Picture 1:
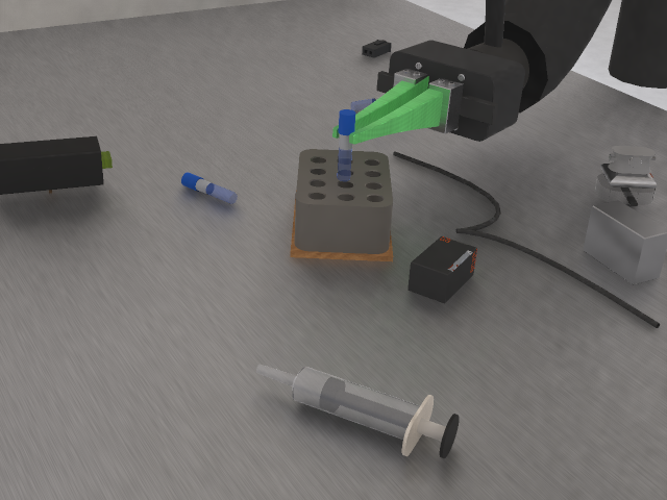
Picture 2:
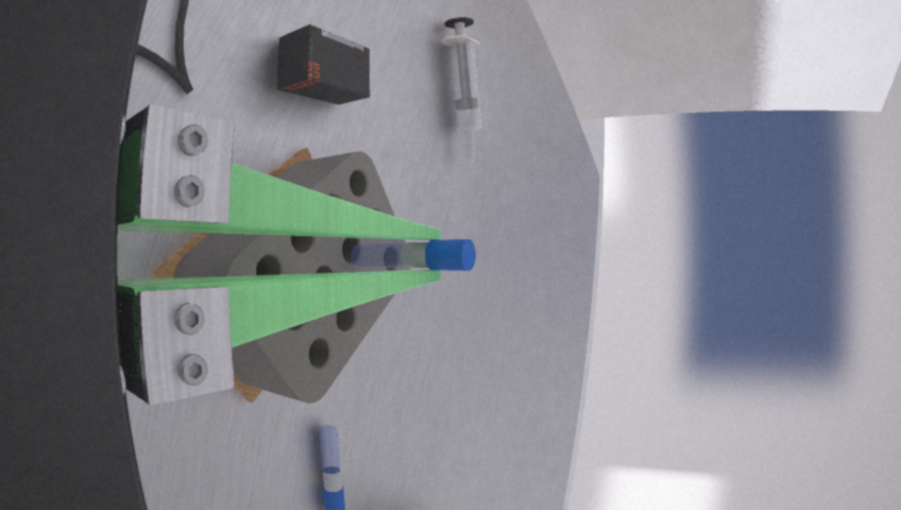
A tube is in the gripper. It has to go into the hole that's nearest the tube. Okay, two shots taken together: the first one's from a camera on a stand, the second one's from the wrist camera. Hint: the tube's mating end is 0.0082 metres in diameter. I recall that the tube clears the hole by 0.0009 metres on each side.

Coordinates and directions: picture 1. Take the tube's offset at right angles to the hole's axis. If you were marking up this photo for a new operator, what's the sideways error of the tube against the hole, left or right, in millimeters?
Left, 1.5 mm

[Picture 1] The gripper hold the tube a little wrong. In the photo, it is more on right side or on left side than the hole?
Left side

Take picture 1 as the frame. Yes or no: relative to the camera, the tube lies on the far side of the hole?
Yes

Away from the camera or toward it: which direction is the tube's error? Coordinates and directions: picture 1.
Away from the camera.
